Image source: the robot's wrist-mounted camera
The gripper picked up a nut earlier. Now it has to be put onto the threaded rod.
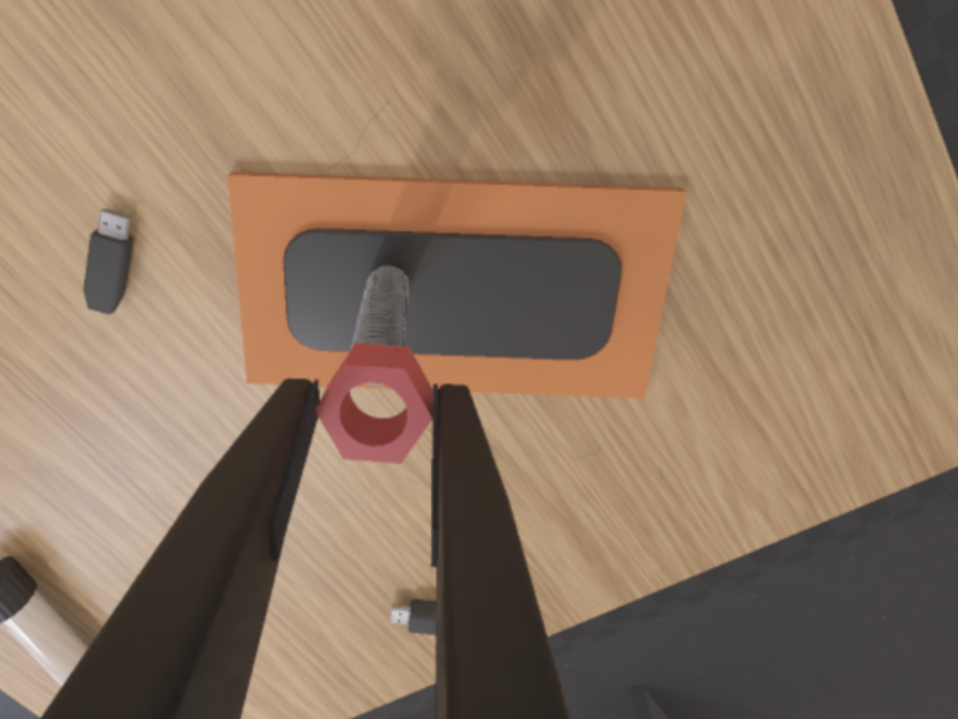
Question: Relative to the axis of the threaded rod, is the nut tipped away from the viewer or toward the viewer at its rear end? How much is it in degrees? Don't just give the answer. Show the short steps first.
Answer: Leading end at (381, 388)
10 mm back along its center line: (373, 414)
If it were straight, that would be at (376, 422)
The difference has a component of 7.3 px toward the viewer
At about 4.33 px/mm, that's 7.3 / 4.33 = 1.7 mm
Its rear end leans asin(1.7 / 10) = 10° that way, so its leading end points away from the viewer
=> toward, 10°

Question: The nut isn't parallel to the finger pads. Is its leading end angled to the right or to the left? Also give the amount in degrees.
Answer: right, 3°

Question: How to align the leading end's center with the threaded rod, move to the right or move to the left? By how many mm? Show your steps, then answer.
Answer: Leading end at (381, 388), threaded rod at (374, 364)
Gap along the axis ≈ 8.3 mm
Pushed straight on, it lands at (384, 364)
Its miss has a component of 9.5 px to the right
Scale that way ≈ 4.59 px/mm
Offset = 9.5 / 4.59 = 2.1 mm
=> left, 2.1 mm

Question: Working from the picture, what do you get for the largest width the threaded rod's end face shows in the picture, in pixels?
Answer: 53 px

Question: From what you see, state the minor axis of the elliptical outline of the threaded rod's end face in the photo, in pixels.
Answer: 44 px

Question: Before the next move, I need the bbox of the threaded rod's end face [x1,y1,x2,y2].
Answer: [348, 342, 400, 386]

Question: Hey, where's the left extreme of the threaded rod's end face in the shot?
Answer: (348, 360)
